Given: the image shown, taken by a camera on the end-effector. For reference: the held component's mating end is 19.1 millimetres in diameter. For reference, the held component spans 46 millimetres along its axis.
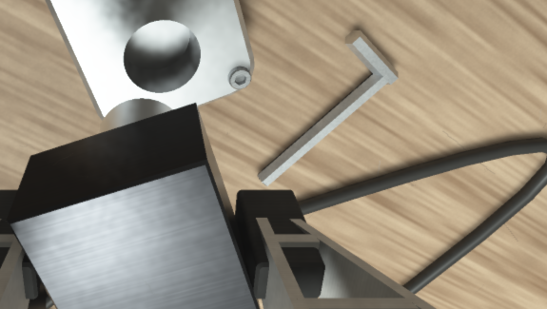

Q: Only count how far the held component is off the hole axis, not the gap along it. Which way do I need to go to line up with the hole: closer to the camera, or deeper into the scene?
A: Closer to the camera.

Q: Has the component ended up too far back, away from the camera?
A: Yes

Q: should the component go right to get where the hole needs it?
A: yes

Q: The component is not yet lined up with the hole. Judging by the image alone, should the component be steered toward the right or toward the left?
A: Toward the right

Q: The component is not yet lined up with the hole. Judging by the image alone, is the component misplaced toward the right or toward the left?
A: Toward the left

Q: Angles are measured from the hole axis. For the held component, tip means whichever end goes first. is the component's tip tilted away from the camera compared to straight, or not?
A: yes

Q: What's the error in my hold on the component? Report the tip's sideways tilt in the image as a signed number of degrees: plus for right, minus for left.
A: 6°

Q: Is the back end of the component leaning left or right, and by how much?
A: Left, 6°
